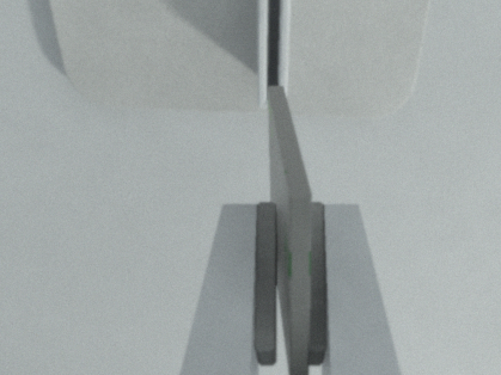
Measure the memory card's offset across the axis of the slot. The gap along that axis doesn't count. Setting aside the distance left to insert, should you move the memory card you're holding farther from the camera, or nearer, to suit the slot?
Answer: Farther

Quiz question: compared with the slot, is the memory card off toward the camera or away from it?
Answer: Toward it

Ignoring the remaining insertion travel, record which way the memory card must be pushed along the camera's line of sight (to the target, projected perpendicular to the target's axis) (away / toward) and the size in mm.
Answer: Away, 1.4 mm

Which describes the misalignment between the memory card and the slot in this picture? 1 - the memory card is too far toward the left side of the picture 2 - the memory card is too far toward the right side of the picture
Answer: 2

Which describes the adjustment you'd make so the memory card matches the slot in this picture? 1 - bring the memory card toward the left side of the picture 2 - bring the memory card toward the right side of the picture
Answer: 1

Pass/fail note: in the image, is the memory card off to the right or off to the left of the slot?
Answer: Off to the right

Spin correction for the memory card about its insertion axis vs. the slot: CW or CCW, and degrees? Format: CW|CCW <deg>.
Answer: CW 2.0

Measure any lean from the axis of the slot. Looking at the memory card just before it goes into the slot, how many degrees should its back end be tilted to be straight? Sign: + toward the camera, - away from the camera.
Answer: -9.4°

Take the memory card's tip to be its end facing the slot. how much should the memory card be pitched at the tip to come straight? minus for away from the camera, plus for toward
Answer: +9.4°

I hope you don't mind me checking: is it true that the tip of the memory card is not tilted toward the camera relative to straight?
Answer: Yes

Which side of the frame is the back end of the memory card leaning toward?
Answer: Right
